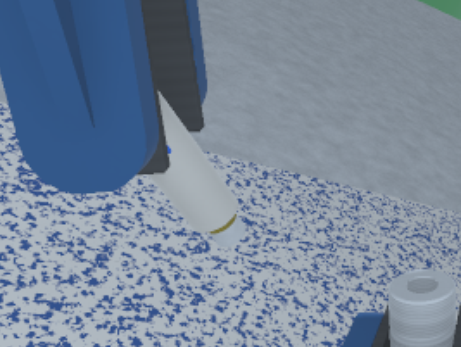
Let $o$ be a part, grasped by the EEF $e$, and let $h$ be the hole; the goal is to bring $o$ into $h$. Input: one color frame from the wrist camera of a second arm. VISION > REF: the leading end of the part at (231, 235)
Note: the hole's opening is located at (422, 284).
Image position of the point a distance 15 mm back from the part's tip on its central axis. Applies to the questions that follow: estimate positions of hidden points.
(184, 173)
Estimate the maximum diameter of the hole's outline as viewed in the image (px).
31 px
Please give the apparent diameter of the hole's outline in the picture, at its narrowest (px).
16 px
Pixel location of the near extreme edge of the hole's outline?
(424, 292)
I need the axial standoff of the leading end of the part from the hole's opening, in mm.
8.9 mm
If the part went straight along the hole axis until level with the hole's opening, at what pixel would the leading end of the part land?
(236, 283)
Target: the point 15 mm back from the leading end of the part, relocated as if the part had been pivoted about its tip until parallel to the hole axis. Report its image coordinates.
(223, 148)
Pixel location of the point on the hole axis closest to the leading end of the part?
(421, 236)
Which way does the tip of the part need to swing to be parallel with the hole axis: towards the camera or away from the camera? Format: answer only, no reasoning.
Towards
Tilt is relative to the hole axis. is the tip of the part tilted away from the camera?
yes
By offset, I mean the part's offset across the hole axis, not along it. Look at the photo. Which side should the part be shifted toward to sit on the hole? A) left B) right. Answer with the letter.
B
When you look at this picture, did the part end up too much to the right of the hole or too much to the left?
left
